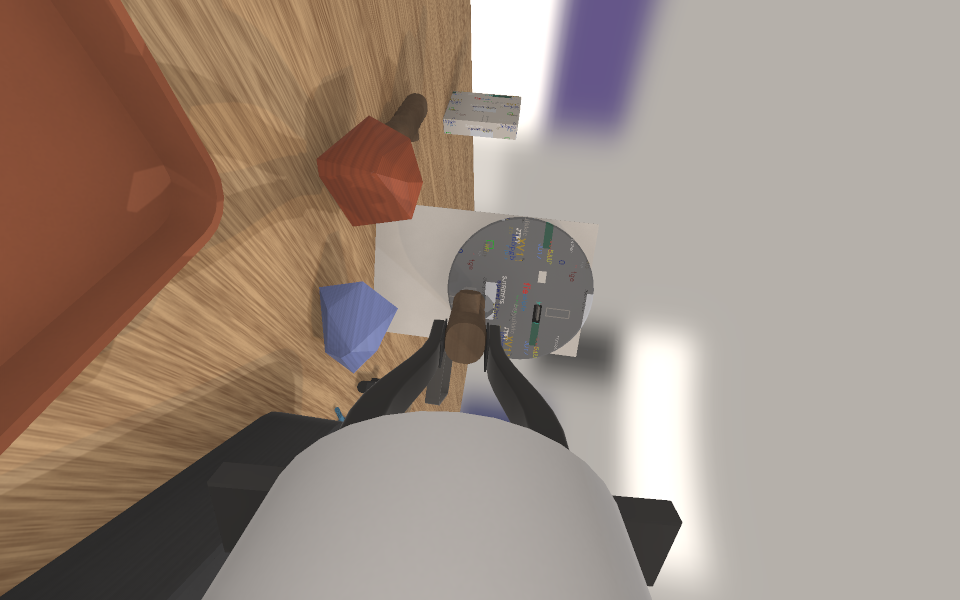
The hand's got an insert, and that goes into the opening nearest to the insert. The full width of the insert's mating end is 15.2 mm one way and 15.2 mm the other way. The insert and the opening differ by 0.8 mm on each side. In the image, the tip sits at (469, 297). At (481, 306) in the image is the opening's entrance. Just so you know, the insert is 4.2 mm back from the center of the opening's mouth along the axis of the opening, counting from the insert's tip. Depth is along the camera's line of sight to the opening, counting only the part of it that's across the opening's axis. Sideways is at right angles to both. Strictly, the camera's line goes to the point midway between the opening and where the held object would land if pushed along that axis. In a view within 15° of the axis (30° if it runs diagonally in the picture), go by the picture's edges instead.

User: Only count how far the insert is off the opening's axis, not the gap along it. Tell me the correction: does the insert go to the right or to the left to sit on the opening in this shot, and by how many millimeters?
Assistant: To the right, 9.5 millimeters
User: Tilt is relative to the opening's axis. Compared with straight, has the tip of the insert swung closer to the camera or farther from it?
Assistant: farther
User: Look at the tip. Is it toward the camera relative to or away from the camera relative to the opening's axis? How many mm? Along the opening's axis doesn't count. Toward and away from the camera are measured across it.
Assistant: Toward, 3.5 mm
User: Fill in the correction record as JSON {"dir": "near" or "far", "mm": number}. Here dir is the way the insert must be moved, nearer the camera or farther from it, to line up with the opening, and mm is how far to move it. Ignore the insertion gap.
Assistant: {"dir": "far", "mm": 3.5}
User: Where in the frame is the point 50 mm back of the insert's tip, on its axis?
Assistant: (467, 318)
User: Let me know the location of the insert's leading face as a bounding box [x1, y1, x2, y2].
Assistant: [458, 287, 480, 308]
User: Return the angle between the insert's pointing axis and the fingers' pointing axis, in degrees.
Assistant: 11°
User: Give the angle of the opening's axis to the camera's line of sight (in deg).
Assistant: 16°
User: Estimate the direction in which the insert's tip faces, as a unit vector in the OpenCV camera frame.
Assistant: [-0.01, -0.20, 0.98]
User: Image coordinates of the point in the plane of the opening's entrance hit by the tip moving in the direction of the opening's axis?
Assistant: (470, 296)
